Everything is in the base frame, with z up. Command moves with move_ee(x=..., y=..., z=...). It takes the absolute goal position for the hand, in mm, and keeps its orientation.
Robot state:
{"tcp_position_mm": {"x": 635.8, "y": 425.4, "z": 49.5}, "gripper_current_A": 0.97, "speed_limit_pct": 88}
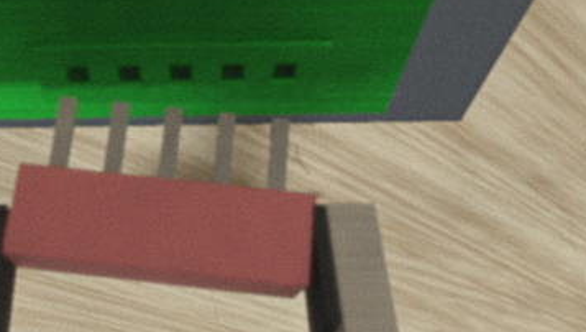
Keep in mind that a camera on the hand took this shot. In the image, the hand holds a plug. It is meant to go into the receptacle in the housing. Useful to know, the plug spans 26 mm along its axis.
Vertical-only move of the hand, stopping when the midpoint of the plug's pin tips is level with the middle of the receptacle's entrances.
move_ee(x=635.8, y=425.4, z=43.3)

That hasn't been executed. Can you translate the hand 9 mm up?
move_ee(x=635.8, y=425.4, z=58.5)

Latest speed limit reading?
88%
